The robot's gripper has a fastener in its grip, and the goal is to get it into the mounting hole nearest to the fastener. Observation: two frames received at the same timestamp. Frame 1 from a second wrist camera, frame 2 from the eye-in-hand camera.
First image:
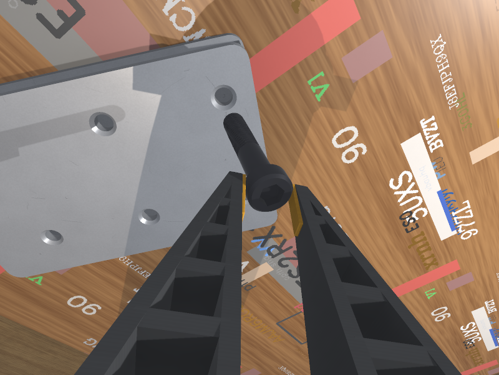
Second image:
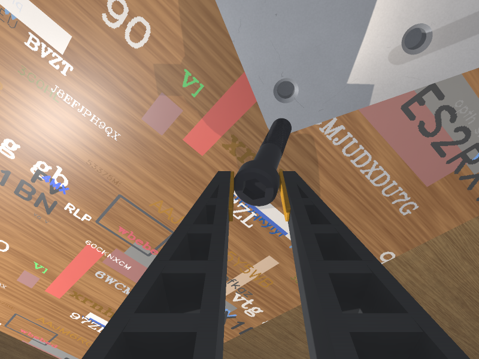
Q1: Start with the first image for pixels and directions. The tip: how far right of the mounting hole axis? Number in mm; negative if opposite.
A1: 3
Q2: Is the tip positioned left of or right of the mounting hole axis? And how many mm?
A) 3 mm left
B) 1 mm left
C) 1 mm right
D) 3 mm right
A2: D
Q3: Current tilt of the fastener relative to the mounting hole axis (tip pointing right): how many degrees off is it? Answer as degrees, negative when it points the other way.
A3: -9
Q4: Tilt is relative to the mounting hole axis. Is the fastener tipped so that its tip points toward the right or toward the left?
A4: Its tip points toward the left.
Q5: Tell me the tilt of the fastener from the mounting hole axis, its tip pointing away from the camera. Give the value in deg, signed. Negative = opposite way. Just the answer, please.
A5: -3
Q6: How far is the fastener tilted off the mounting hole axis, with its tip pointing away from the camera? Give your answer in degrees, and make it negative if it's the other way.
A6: -3
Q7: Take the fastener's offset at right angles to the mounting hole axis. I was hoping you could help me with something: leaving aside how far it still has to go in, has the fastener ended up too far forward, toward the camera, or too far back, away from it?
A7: forward
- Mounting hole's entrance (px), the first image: (223, 97)
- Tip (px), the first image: (233, 122)
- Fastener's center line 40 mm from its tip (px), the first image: (265, 183)
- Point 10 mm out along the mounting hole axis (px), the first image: (224, 105)
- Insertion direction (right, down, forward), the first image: [-0.10, -0.56, 0.82]
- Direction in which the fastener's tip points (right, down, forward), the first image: [-0.27, -0.58, 0.77]
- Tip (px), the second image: (281, 127)
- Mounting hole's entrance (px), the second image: (285, 90)
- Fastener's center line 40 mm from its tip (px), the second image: (258, 179)
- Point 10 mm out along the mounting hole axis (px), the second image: (286, 97)
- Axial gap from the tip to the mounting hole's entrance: 38 mm
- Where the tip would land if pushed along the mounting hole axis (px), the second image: (281, 98)
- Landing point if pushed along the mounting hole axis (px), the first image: (229, 91)
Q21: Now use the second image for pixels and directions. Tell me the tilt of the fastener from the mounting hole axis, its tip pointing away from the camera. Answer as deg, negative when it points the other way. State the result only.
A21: 1
